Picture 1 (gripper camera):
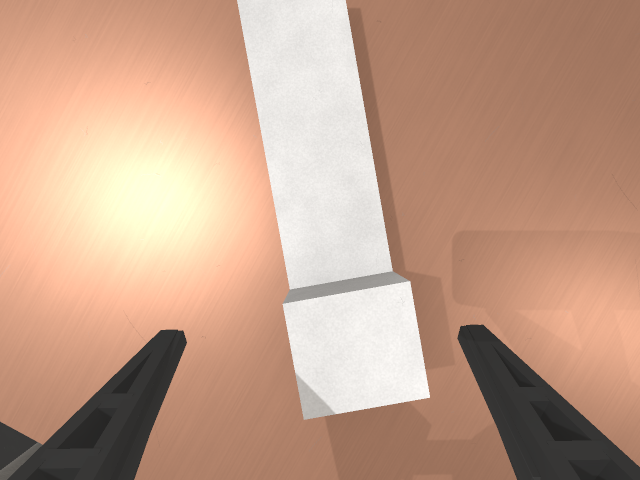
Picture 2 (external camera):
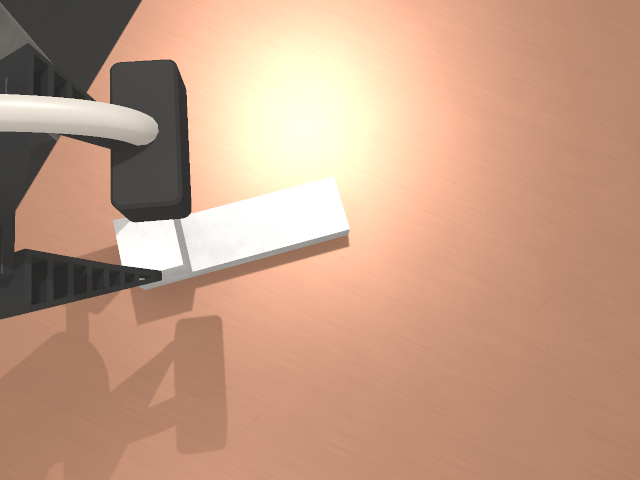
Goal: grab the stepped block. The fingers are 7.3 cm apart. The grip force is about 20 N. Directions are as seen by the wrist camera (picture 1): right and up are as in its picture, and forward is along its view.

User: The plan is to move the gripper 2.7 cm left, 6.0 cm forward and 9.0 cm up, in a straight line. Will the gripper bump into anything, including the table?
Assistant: Yes
